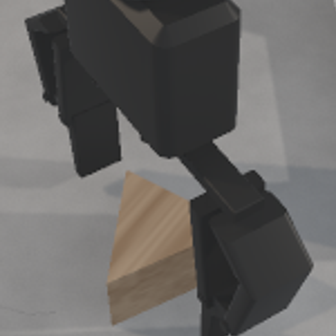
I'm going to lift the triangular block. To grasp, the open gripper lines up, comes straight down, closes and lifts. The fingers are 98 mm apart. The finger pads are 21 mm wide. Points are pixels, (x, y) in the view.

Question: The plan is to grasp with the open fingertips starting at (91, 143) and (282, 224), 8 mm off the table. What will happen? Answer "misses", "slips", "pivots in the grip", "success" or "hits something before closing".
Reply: misses
